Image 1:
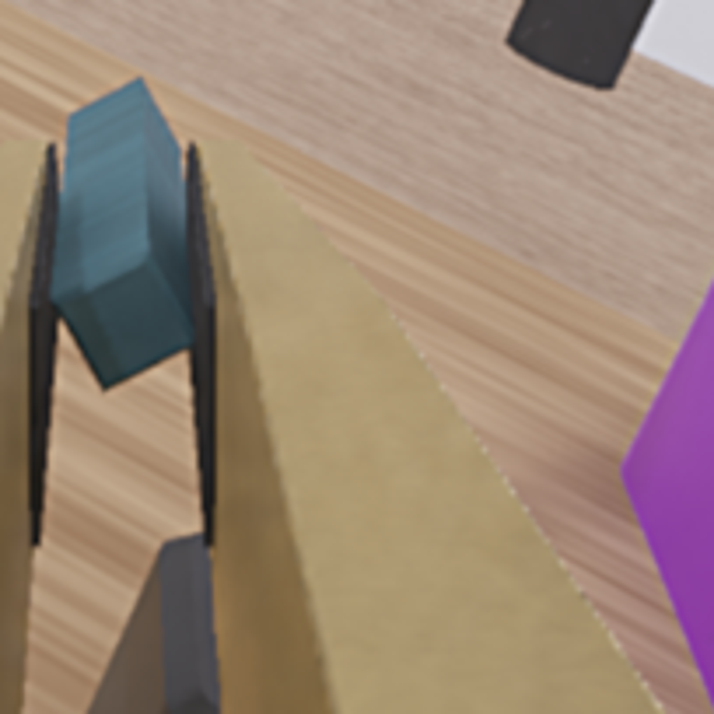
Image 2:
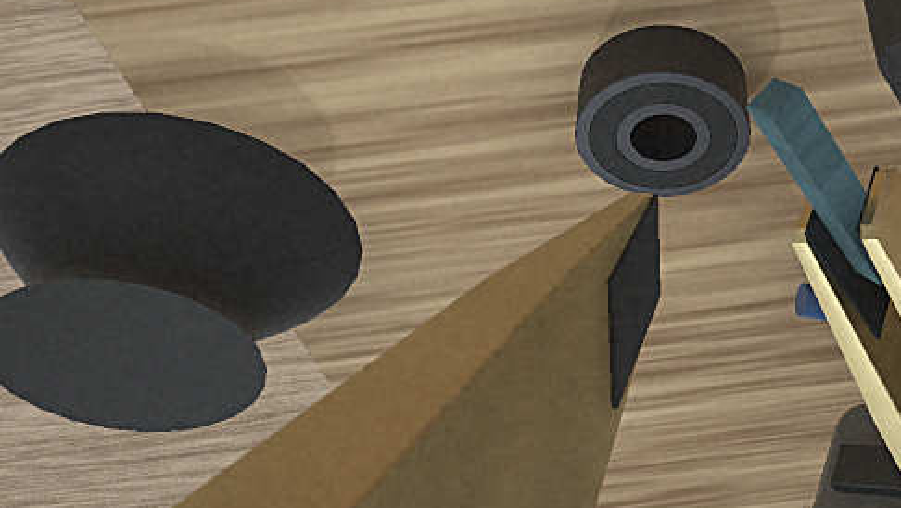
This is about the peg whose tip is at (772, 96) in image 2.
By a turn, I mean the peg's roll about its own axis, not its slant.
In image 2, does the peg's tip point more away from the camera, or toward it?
toward

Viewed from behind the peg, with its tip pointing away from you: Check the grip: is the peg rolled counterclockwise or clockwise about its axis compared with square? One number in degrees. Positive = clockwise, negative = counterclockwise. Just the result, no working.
-28

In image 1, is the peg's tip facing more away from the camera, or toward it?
away

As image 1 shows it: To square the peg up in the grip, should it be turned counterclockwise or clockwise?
clockwise

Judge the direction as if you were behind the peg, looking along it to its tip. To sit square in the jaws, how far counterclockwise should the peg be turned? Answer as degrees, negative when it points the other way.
-28

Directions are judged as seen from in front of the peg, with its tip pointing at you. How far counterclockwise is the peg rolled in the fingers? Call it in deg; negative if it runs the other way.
-28
